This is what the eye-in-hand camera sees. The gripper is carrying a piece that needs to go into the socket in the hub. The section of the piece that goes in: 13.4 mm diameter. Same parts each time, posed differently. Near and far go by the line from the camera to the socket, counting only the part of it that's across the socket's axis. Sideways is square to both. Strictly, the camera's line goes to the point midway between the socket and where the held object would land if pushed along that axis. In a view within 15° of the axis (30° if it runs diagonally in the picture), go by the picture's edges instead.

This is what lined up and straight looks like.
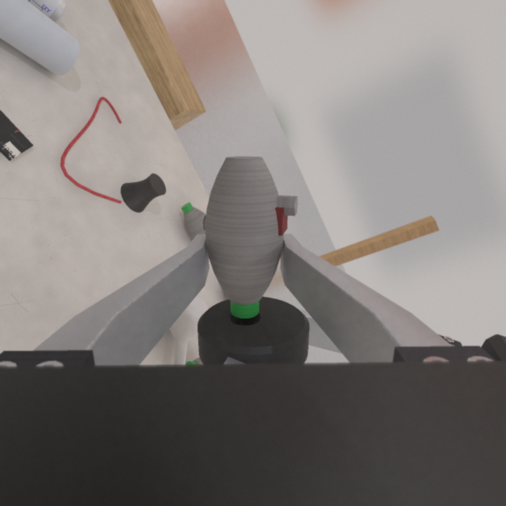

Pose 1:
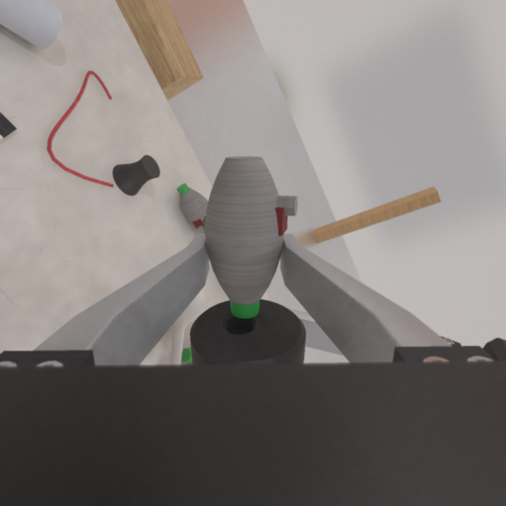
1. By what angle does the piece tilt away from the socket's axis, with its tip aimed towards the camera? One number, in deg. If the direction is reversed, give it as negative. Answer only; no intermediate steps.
4.7
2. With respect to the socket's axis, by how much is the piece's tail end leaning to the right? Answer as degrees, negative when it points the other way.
-0.1

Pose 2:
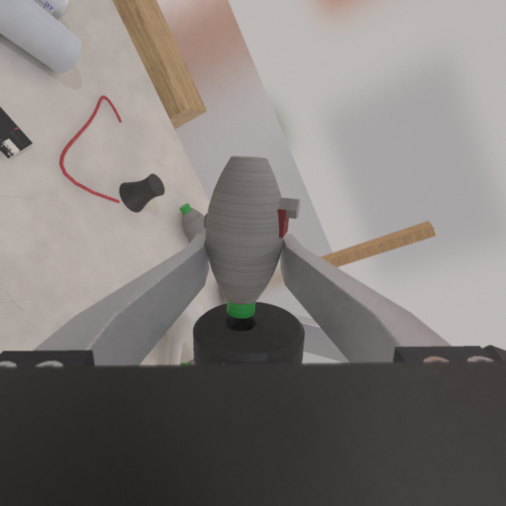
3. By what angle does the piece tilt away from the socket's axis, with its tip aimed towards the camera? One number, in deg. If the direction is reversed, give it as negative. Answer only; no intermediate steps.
0.0
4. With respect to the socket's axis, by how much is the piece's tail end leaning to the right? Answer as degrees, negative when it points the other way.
1.7

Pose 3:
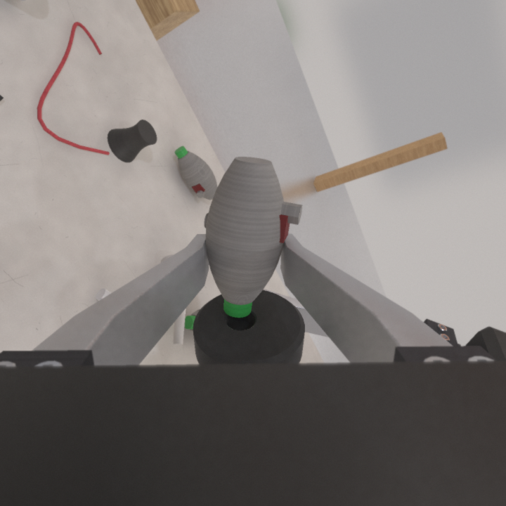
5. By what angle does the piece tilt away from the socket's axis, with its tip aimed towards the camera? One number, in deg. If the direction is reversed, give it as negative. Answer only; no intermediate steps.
8.9
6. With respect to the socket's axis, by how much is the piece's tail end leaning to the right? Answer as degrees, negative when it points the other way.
6.1

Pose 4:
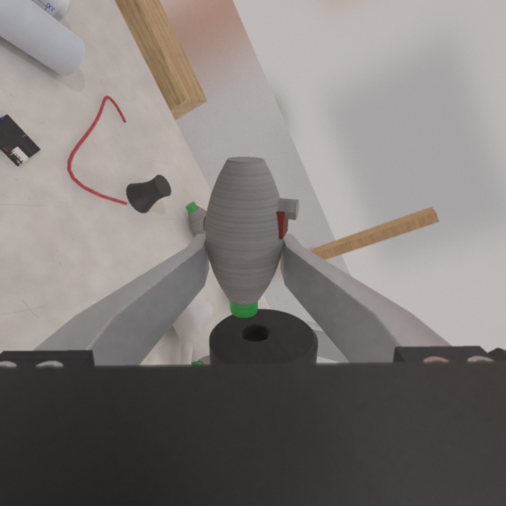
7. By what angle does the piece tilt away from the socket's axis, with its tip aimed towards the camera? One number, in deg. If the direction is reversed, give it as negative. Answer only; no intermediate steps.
-2.1
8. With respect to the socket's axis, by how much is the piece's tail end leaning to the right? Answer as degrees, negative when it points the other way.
0.5

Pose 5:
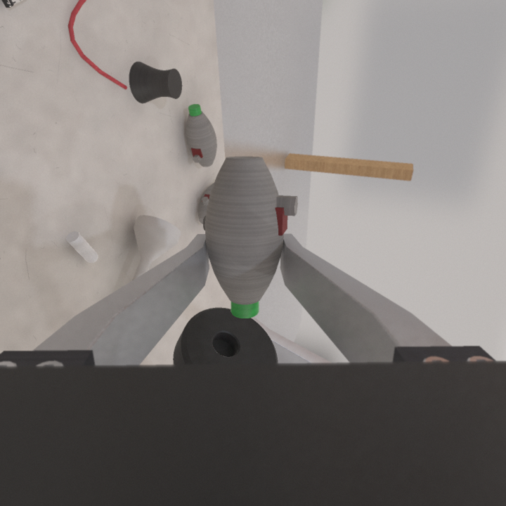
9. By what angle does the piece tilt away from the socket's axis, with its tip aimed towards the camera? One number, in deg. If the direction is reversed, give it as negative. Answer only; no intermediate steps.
12.3
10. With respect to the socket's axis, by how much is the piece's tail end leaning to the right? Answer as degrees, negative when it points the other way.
-30.1

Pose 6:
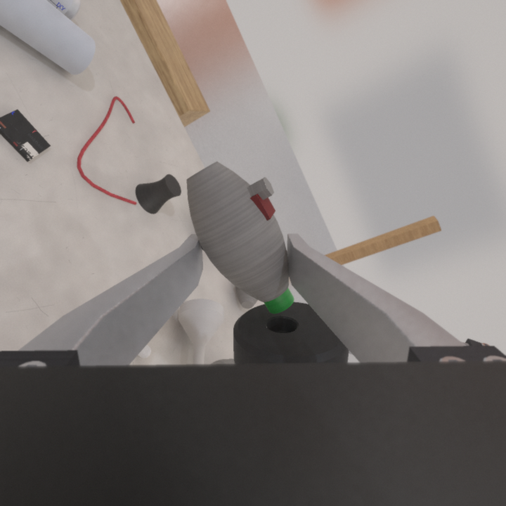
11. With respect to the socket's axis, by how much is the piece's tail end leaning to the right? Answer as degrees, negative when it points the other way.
-30.0
